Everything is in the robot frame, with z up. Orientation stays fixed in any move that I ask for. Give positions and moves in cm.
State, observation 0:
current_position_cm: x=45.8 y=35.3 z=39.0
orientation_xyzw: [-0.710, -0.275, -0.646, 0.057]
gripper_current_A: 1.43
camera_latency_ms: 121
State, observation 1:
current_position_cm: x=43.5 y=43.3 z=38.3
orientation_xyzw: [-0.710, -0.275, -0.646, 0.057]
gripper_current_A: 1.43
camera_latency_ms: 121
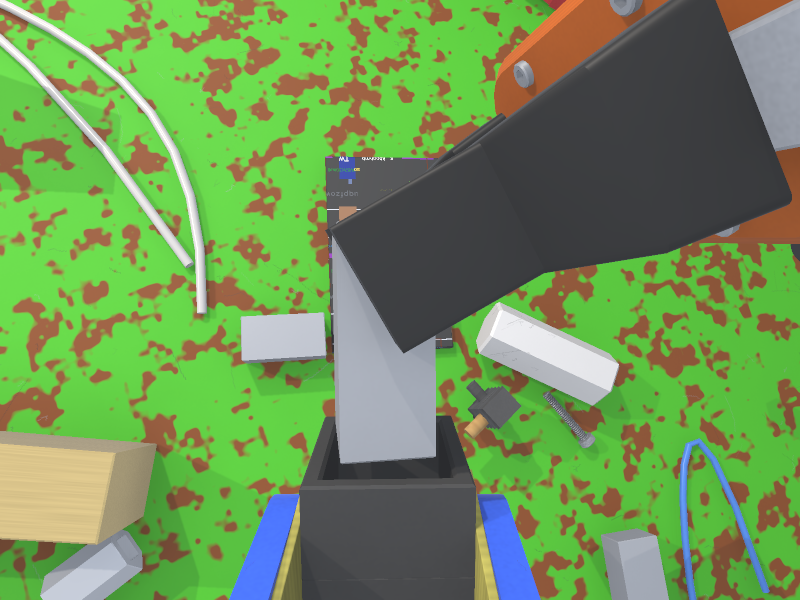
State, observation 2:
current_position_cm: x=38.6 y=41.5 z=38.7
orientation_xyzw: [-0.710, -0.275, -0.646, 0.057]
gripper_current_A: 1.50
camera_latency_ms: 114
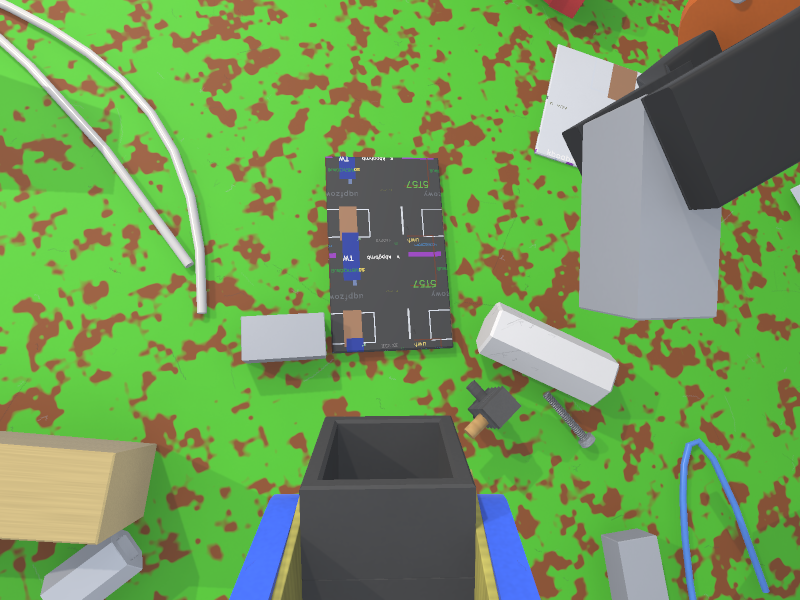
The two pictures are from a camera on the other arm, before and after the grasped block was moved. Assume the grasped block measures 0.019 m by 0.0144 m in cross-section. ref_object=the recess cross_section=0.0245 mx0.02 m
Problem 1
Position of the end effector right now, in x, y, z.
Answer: x=38.6 y=41.5 z=38.7

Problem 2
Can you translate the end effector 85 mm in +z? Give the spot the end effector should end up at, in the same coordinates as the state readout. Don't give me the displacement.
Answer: x=38.6 y=41.5 z=47.2

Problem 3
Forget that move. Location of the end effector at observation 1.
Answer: x=43.5 y=43.3 z=38.3
